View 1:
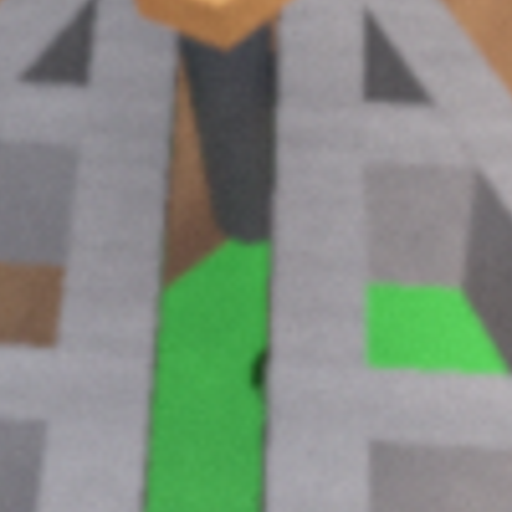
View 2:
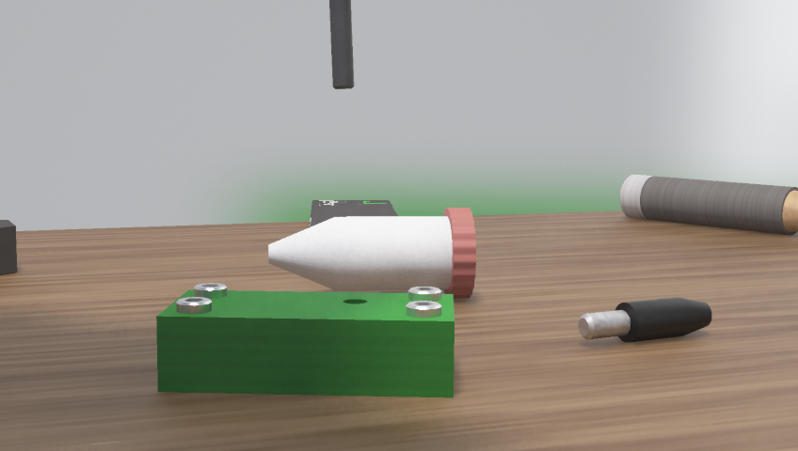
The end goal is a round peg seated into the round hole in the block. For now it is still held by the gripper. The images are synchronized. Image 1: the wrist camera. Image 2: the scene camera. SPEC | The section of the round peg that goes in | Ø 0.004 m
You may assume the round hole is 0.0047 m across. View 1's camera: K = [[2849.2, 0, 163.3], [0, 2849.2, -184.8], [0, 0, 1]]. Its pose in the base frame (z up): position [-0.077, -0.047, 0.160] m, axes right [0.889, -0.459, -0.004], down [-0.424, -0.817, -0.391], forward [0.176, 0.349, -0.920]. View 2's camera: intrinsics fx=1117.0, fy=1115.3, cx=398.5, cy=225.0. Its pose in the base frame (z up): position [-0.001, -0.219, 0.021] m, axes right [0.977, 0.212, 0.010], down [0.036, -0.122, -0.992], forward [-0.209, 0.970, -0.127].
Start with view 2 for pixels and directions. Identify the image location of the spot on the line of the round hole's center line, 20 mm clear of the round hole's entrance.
x=355, y=196
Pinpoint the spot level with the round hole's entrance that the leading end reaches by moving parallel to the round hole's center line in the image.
x=342, y=299
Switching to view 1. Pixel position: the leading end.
x=251, y=208
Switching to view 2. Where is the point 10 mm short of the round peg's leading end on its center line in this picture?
x=341, y=34
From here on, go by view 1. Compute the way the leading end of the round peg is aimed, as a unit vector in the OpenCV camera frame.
[0.07, 0.40, 0.92]
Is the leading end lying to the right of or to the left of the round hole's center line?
left
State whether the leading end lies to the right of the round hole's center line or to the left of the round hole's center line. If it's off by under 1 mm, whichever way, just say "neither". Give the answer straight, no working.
left
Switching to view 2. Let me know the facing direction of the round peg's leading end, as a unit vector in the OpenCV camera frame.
[0.04, 1.00, 0.08]
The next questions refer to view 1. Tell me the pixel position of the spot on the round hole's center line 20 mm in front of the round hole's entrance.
x=299, y=302
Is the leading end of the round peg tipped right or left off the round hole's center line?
right
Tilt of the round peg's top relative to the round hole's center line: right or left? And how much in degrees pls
4° left
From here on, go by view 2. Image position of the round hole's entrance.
x=355, y=301
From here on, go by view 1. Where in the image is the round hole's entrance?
x=286, y=376
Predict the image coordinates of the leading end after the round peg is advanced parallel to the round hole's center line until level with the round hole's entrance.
x=235, y=375
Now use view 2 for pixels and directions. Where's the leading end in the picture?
x=343, y=88
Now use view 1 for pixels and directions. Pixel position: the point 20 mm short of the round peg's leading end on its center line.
x=232, y=86
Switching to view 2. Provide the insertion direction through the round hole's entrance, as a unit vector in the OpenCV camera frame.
[-0.01, 0.99, 0.13]
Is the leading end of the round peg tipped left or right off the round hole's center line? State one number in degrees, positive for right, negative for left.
+3
